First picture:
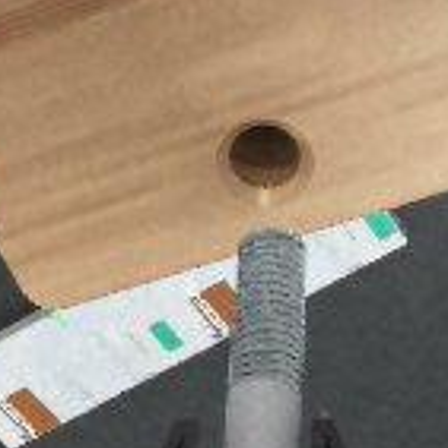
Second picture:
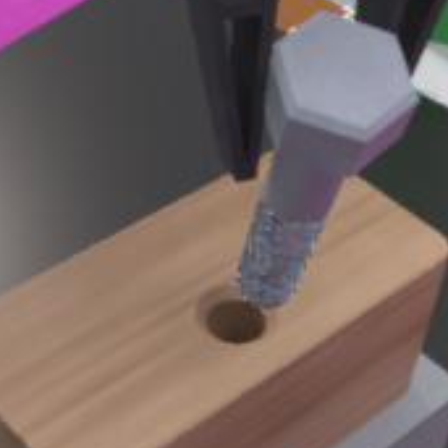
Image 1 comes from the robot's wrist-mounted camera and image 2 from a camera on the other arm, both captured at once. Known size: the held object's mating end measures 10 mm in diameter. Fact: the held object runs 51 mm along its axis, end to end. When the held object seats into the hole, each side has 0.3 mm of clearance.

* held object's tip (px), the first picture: (273, 248)
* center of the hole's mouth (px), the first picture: (264, 163)
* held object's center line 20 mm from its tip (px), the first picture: (266, 364)
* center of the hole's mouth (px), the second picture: (236, 313)
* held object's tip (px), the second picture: (265, 282)
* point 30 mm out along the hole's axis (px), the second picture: (249, 171)
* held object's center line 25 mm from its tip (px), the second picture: (297, 196)
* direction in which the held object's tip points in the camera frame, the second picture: [-0.15, 0.32, 0.94]
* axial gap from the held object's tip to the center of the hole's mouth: 1.30 cm
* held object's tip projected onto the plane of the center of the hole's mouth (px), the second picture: (259, 338)
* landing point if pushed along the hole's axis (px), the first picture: (274, 202)
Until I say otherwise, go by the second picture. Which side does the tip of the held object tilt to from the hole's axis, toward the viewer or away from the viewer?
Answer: away
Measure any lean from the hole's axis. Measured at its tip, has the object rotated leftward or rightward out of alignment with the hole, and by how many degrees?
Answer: Leftward, 7°
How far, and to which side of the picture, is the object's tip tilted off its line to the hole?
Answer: 7° to the left
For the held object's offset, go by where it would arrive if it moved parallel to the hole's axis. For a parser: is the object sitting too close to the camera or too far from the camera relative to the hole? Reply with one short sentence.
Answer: It is too close to the camera.
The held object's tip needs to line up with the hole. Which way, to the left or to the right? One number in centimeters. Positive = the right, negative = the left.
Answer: -0.42
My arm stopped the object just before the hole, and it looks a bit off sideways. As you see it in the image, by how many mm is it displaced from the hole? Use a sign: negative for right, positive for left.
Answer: -4.2 mm
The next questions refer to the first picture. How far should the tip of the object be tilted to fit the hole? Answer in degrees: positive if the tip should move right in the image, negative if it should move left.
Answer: -2°
